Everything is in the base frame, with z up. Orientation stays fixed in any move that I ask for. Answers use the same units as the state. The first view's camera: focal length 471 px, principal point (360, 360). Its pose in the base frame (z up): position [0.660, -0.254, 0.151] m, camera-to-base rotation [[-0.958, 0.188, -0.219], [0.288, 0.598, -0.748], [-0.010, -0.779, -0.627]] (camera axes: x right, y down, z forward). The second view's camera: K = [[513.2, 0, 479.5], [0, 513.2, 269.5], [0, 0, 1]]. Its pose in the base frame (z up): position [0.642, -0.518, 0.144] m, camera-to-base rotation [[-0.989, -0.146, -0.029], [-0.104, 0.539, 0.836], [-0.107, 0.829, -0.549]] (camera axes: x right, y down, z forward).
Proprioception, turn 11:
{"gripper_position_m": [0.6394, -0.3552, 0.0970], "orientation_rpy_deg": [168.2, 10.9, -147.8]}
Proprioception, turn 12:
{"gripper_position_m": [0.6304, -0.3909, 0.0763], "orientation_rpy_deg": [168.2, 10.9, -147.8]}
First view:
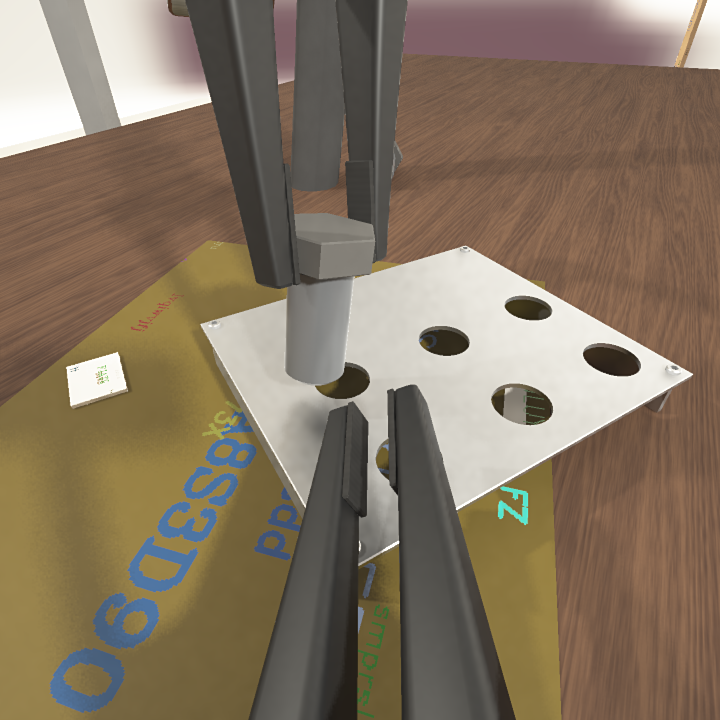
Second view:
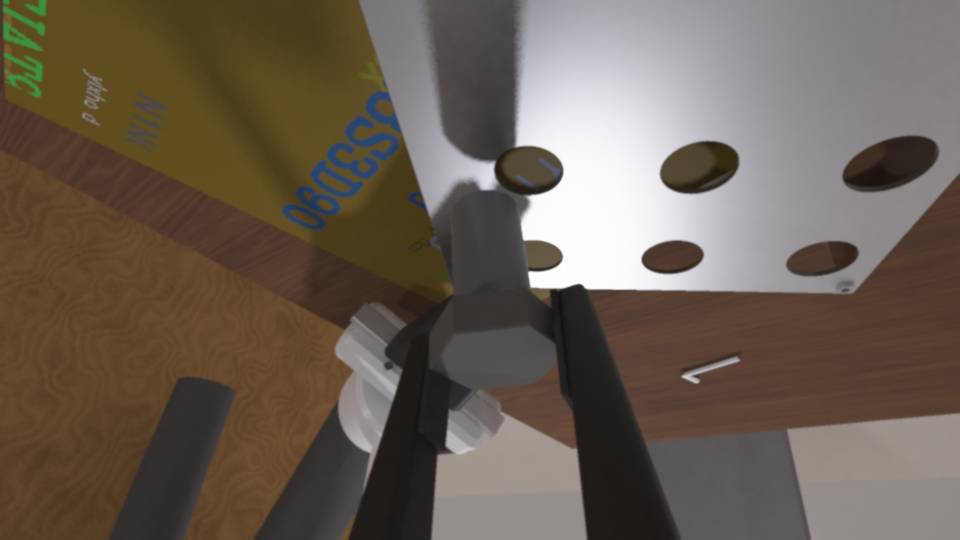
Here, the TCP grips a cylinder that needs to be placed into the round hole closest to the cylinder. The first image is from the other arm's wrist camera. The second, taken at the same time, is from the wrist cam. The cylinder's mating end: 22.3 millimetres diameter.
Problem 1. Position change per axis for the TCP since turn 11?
[-0.0090, -0.0357, -0.0207]
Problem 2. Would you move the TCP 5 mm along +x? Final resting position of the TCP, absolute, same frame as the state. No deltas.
[0.6354, -0.3909, 0.0763]
